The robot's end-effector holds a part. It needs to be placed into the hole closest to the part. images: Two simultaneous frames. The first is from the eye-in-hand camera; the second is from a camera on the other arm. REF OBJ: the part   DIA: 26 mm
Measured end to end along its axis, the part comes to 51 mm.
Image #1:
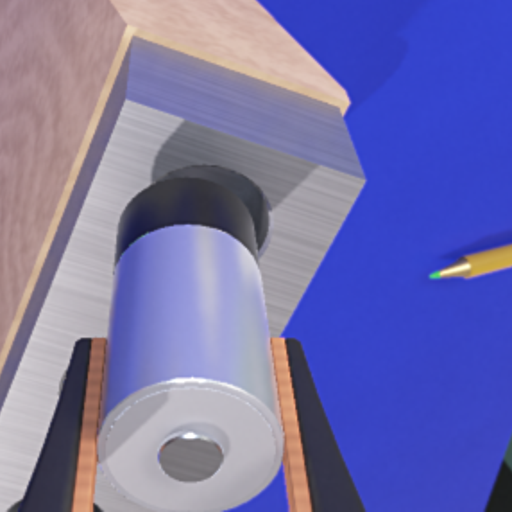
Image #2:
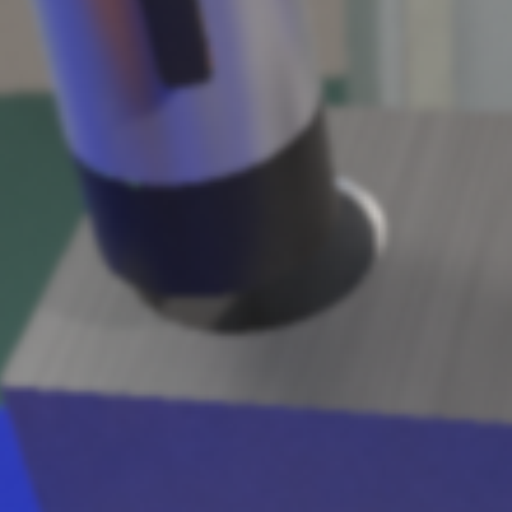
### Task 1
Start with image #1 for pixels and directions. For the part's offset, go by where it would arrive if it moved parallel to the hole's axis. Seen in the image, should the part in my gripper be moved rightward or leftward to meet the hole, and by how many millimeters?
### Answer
Rightward, 3.4 mm

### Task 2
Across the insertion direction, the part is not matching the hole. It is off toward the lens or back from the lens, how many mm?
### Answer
Toward the lens, 3.3 mm.
